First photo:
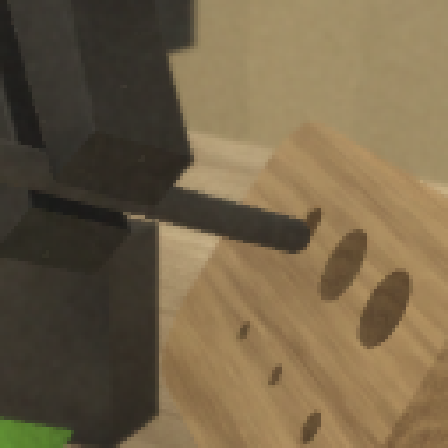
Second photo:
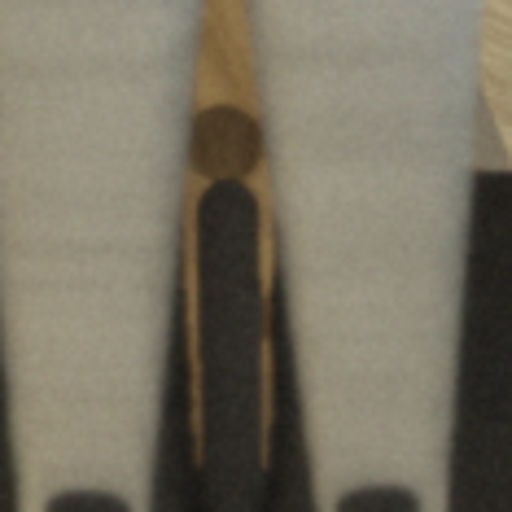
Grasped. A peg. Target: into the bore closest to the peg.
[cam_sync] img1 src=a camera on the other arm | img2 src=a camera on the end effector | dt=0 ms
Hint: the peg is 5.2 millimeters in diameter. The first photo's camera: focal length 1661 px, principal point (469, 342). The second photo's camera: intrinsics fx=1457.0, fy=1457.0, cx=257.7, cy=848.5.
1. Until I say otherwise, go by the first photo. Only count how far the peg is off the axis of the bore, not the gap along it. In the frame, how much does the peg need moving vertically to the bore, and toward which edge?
1.6 mm, toward the top edge
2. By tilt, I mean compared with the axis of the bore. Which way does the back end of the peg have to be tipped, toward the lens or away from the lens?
Away from the lens
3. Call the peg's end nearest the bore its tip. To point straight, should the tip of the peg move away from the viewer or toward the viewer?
toward
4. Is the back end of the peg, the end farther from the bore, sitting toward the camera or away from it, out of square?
Toward the camera
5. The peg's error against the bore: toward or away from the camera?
Toward
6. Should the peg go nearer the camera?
No
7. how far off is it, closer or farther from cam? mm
closer, 2.7 mm
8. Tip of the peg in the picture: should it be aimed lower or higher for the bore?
lower
